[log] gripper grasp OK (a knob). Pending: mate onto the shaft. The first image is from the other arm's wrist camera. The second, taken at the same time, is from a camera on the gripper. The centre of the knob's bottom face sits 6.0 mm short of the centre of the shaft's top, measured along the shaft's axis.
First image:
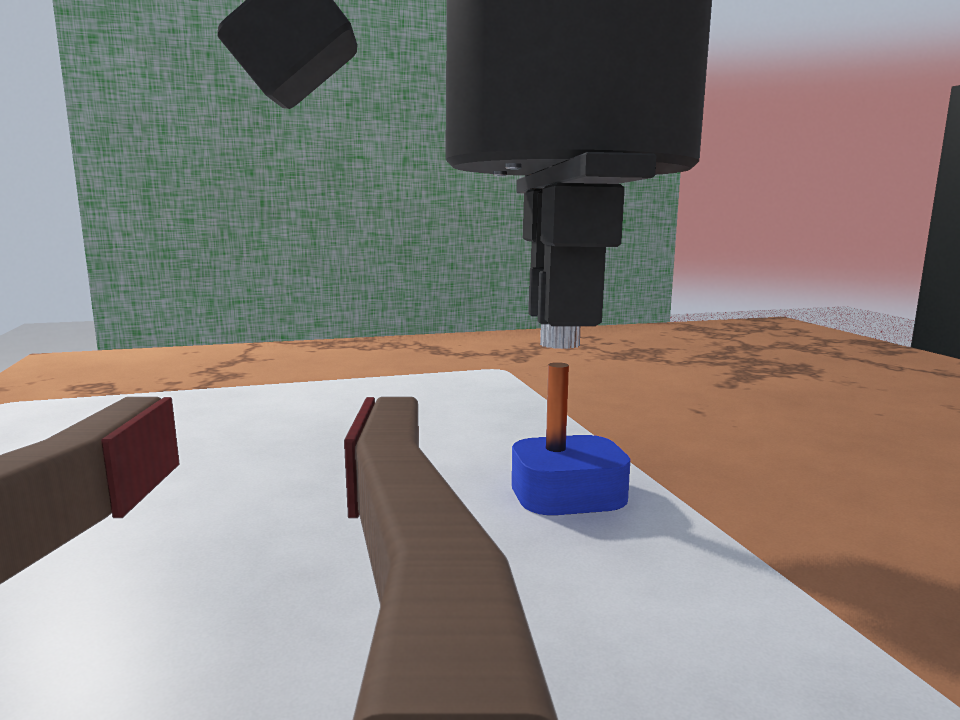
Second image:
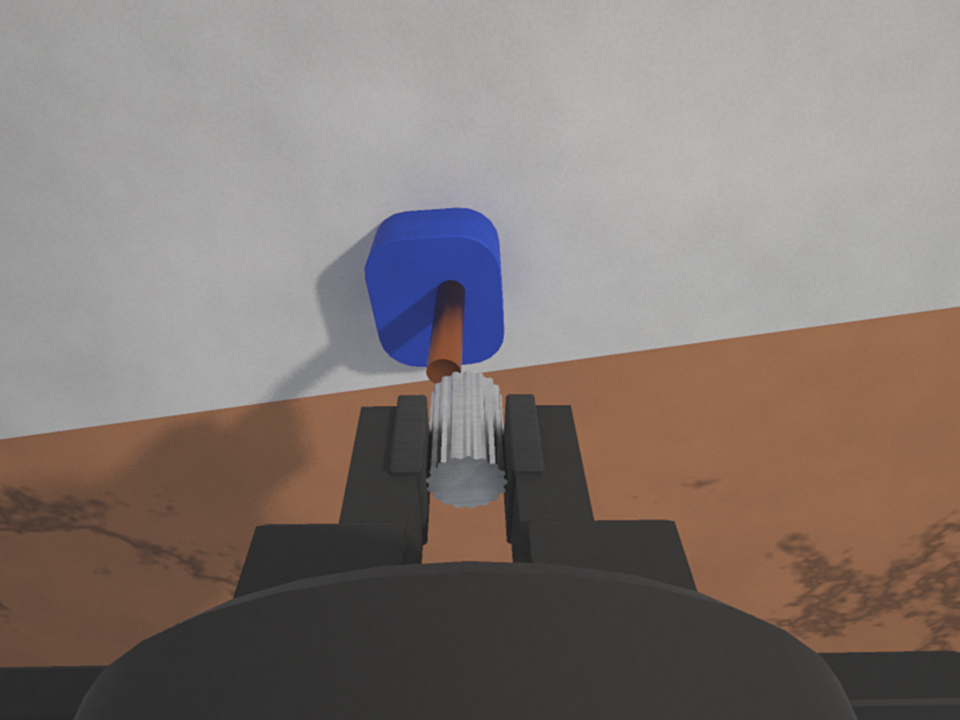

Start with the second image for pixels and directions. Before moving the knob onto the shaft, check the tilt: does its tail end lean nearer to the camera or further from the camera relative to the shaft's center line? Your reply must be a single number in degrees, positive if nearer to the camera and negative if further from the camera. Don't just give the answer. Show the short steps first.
Leading end at (466, 397)
20 mm back along its center line: (466, 476)
If it were straight, that would be at (462, 474)
The difference has a component of 1.0 px further from the camera
At about 3.81 px/mm, that's 1.0 / 3.81 = 0.3 mm
Its tail end leans asin(0.3 / 20) = 1° that way, so its leading end points nearer to the camera
So: -1
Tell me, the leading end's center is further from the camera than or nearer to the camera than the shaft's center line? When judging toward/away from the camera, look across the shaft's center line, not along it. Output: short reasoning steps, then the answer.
The second image: leading end at (466, 397), shaft at (443, 372)
The first image: leading end at (559, 345), shaft at (558, 364)
Let g be the gap along the axis, d the offset away from the second image's camera, and s the offset to the right in the second image
s ≈ 4.9 mm
In the second image it looks 4.5 mm out along the axis: 0.64 g + 0.77 d - 0.02 s = 4.5
In the first image it looks 7.0 mm out along the axis: 0.97 g + 0.03 d + 0.24 s = 7.0
Solving: g = 6.0 mm, d = 1.0 mm
So: Further
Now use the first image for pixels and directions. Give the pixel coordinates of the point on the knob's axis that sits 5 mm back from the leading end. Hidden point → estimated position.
(560, 331)
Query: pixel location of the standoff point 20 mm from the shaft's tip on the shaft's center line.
(560, 308)
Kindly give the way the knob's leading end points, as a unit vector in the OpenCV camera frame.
[-0.02, 0.98, 0.20]
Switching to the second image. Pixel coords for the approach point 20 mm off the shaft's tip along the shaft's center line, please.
(437, 443)
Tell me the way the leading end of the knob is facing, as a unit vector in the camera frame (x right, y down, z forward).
[-0.02, -0.63, 0.77]
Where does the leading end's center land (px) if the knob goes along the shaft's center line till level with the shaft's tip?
(467, 377)
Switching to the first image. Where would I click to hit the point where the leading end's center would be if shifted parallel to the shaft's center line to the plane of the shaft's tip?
(559, 361)
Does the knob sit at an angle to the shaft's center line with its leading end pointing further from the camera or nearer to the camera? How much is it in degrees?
Nearer, 2 deg
